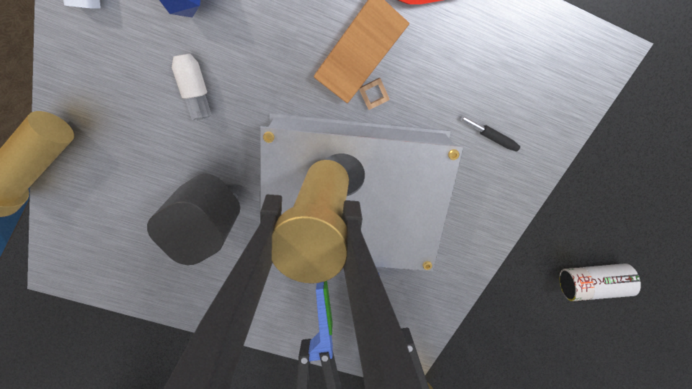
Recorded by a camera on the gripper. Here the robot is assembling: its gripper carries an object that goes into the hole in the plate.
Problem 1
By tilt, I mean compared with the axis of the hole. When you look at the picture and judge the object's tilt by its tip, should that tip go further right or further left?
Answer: The tip should go further left.
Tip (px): (327,179)
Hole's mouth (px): (341,175)
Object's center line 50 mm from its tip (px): (316,219)
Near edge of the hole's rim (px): (342,153)
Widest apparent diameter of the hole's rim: 47 px
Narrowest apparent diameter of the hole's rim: 43 px
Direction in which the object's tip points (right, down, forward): [0.07, -0.44, 0.90]
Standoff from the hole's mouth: 8 mm
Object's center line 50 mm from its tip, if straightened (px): (323,219)
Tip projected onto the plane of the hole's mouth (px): (327,174)
